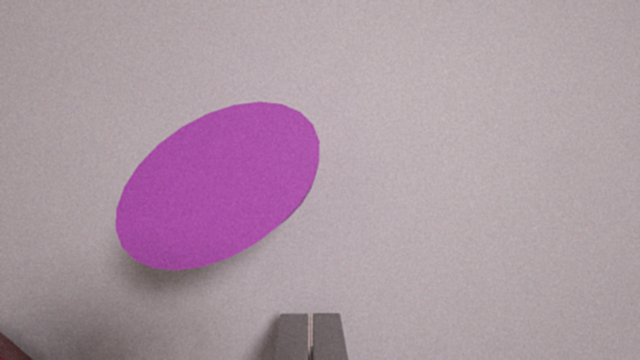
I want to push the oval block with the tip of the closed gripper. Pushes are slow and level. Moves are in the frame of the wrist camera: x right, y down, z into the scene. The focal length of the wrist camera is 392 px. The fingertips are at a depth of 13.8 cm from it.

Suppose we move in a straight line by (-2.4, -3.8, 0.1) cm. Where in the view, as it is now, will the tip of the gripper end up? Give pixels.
(243, 219)

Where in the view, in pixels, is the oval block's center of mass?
(235, 187)

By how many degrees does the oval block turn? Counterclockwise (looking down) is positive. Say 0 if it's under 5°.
-24
